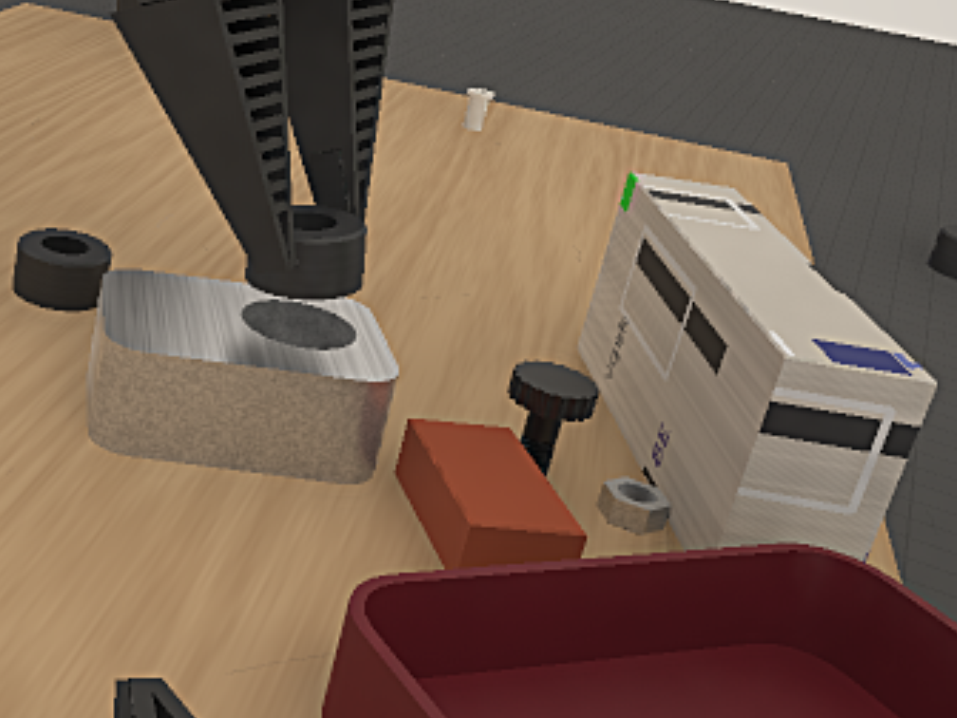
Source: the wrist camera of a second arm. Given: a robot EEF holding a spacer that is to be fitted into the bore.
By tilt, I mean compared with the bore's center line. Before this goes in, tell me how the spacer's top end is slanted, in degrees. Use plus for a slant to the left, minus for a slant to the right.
+8.0°
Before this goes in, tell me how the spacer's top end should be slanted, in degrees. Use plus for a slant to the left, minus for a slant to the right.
-8.0°
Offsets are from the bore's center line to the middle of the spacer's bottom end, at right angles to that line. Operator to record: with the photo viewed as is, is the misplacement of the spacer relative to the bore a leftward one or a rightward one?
Leftward
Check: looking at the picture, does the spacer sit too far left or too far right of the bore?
Too far left
